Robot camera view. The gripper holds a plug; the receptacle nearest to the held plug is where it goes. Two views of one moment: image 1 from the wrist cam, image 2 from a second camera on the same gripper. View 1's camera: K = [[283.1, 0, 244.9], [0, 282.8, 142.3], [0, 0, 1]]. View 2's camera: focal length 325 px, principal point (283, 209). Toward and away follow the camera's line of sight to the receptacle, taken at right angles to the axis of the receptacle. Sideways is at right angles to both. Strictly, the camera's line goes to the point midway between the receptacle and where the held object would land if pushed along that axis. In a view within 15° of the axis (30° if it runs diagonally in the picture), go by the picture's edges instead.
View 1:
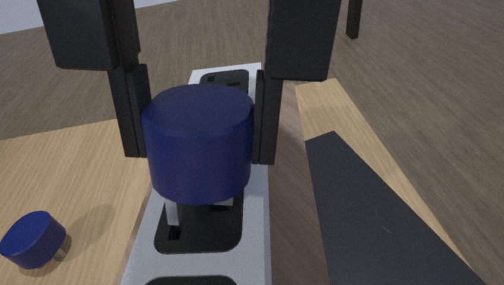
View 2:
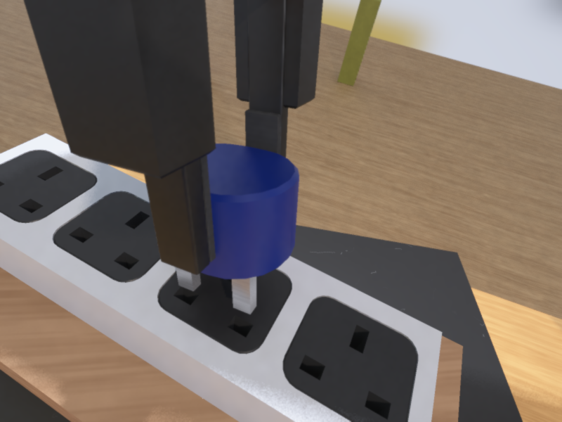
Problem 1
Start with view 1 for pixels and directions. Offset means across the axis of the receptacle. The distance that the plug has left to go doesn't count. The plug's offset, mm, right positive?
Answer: 2.1 mm
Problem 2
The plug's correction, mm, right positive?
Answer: -2.1 mm
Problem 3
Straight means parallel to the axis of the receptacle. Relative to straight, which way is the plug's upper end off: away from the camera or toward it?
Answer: Its upper end is off away from the camera.
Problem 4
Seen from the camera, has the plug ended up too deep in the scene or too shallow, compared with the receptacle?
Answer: Too shallow
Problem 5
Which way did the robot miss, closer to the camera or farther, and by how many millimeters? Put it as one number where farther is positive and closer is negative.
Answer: -0.9 mm
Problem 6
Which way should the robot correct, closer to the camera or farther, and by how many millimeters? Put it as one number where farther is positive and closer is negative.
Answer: +0.9 mm
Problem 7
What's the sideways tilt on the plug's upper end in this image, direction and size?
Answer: Right, 14°
